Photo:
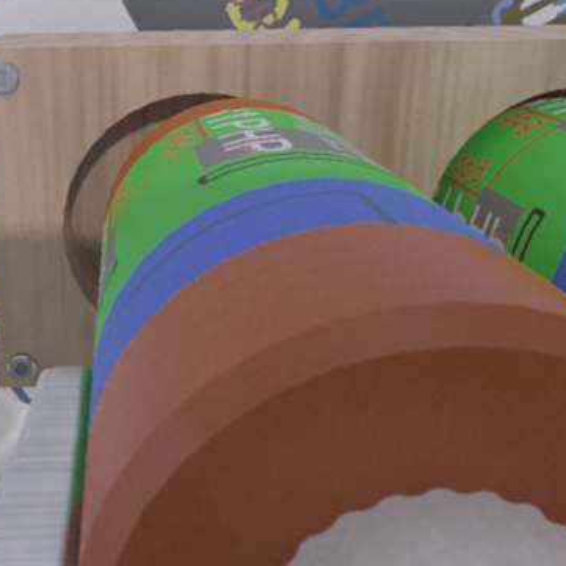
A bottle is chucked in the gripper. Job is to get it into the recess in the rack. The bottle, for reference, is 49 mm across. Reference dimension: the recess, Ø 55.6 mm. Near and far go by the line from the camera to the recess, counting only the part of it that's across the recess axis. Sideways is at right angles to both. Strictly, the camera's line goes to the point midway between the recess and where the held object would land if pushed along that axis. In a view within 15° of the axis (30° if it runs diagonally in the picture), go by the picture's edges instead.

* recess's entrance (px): [199, 228]
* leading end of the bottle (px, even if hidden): [234, 226]
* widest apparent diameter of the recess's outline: 273 px
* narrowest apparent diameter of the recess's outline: 255 px
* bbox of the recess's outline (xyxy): [63, 93, 335, 350]
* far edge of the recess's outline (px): [245, 341]
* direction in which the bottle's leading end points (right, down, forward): [-0.01, -0.28, 0.96]

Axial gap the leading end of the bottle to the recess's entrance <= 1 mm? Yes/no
no
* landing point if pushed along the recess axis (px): [226, 209]
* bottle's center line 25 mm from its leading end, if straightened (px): [260, 280]

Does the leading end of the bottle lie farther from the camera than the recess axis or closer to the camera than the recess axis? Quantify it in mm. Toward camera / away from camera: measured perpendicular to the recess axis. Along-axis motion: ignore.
1.8 mm closer

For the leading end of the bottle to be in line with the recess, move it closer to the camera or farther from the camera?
farther

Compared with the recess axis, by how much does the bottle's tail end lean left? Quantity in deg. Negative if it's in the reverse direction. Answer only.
0
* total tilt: 0 degrees
